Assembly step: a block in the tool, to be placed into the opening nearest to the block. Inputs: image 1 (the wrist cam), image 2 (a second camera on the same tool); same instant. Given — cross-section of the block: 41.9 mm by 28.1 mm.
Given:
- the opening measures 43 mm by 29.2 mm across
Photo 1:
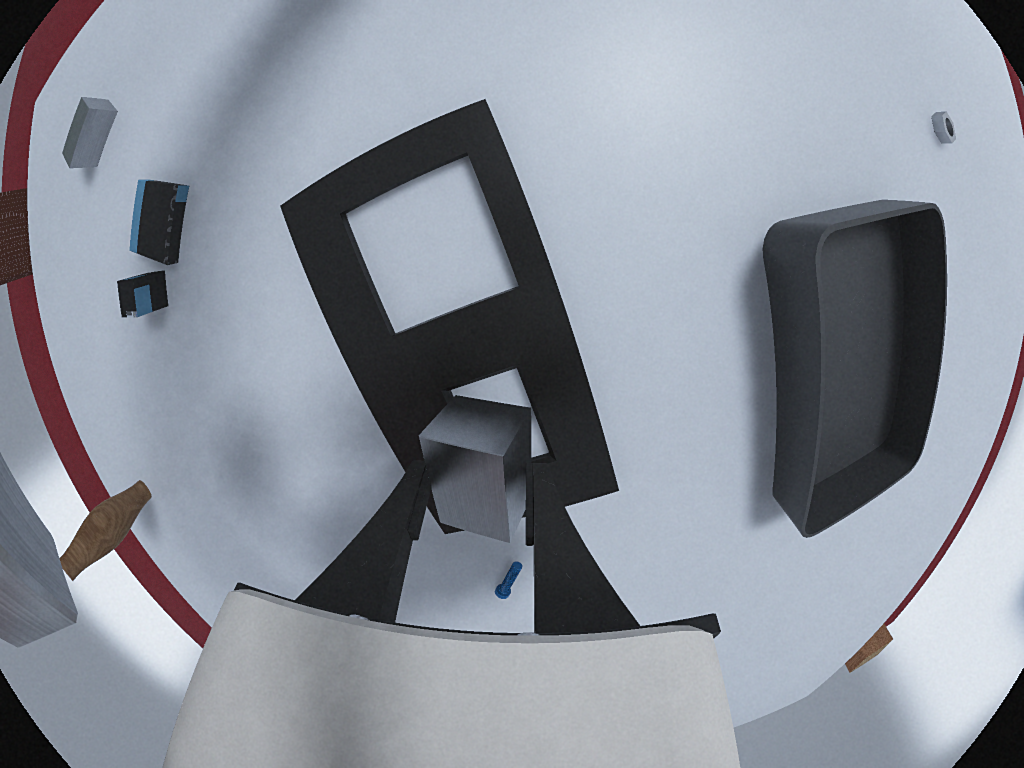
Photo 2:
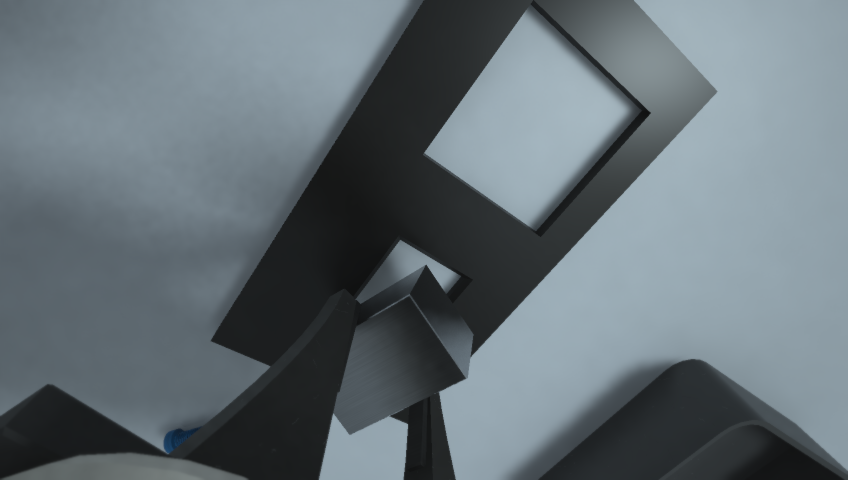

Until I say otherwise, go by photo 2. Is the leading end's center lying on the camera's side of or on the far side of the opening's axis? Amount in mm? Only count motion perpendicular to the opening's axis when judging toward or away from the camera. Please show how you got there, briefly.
Photo 2: leading end at (399, 328), opening at (400, 304)
Photo 1: leading end at (496, 447), opening at (500, 427)
Let g be the gap along the axis, d the offset away from photo 2's camera, and s the offset to the right in photo 2
s ≈ -1.0 mm
In photo 2 it looks 7.8 mm out along the axis: 0.57 g + 0.82 d = 7.8
In photo 1 it looks -0.9 mm across the axis (right is positive): 0.91 d + 0.42 s = -0.9
Solving: g = 14.4 mm, d = -0.5 mm
Answer: Camera's side, 0.5 mm
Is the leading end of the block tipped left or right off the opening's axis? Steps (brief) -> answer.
Leading end at (399, 328)
20 mm back along its center line: (382, 359)
If it were straight, that would be at (402, 370)
The difference has a component of 18.1 px left
At about 3.4 px/mm, that's 18.1 / 3.4 = 5.3 mm
Its tail end leans asin(5.3 / 20) = 15° that way, so its leading end points right
Answer: Right
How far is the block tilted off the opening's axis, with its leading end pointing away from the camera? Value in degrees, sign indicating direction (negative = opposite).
+12
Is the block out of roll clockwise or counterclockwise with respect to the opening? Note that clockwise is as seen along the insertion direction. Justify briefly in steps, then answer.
Across its leading end, its midline runs from (375, 294) to (421, 360)
Matched to the opening, that would run from (366, 302) to (431, 353)
So it's rolled about 19° clockwise
Answer: Clockwise
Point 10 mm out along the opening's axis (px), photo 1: (499, 440)
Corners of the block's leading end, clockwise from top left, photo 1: (456, 394), (531, 407), (532, 494), (468, 479)
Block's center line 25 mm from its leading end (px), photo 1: (467, 493)
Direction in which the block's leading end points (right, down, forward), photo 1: [0.34, -0.46, 0.82]
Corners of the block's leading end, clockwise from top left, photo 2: (329, 322), (426, 264), (473, 333), (374, 385)
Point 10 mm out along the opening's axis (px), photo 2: (401, 321)
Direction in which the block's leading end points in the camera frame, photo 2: [0.18, -0.25, 0.95]
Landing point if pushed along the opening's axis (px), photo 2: (397, 303)
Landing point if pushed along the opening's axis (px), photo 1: (498, 428)
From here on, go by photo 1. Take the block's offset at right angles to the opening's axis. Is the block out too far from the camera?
Yes
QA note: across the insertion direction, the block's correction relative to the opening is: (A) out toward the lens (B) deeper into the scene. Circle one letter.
A
